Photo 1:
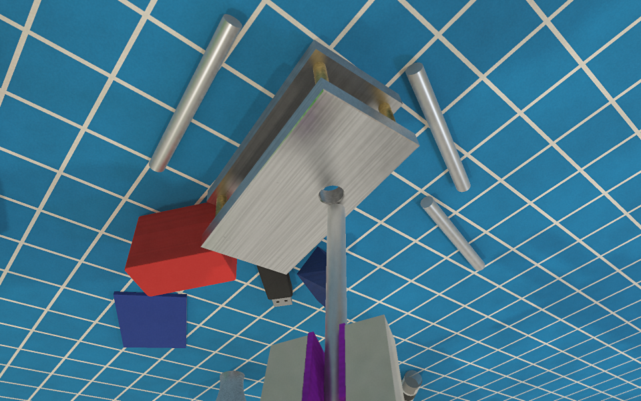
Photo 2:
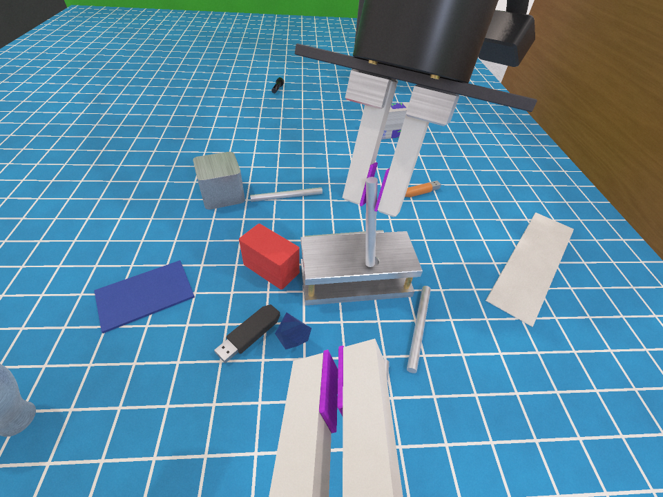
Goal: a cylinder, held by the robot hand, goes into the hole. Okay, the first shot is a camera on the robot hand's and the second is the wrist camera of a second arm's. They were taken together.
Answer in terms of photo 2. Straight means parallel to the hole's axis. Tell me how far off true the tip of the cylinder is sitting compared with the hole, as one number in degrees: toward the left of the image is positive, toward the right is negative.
-7°

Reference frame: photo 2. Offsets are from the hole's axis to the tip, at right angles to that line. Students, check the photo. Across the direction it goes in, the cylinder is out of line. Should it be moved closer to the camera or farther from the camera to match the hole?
Farther

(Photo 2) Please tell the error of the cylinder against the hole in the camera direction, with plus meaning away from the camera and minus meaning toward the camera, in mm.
-5.8 mm

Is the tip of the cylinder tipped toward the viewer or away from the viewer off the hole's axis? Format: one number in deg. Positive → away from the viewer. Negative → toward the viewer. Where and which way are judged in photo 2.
-1

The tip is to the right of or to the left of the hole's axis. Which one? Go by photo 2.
left

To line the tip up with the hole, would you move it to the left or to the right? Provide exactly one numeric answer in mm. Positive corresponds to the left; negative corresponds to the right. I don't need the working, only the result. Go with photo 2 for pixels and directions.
-1.6
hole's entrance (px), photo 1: (331, 195)
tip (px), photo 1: (336, 209)
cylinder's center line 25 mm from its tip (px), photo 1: (336, 261)
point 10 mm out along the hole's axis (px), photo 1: (334, 213)
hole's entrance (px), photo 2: (373, 260)
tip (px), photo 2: (370, 263)
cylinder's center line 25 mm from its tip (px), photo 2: (370, 240)
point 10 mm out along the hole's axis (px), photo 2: (374, 252)
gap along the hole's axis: 2.6 mm
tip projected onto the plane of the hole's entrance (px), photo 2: (369, 265)
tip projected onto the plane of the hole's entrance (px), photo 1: (335, 204)
